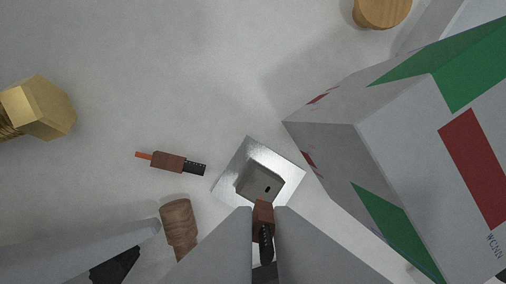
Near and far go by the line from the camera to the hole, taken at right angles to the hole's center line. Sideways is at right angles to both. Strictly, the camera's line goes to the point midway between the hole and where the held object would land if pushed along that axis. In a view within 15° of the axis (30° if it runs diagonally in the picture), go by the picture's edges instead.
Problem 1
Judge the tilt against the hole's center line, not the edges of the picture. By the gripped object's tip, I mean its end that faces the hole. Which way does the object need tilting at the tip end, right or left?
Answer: Left

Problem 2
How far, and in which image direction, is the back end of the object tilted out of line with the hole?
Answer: 5° to the left

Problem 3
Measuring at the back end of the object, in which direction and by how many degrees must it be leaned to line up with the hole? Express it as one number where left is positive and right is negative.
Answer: -5°

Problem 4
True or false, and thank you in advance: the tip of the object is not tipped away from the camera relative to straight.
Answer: True

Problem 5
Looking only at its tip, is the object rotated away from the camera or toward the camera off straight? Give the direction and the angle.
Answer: Toward the camera, 2°

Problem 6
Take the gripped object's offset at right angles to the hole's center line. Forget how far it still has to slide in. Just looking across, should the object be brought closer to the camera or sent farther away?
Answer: farther away

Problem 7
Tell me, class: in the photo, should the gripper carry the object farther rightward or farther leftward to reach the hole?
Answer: It should carry it farther rightward.

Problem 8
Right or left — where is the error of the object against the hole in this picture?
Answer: Left
